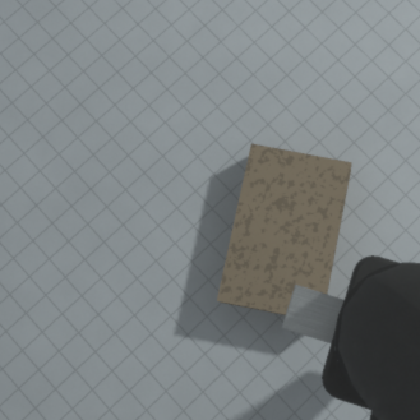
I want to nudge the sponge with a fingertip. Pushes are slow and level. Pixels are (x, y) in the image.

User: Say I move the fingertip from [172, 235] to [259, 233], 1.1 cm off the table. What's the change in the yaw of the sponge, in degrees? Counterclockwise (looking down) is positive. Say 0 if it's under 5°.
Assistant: 0
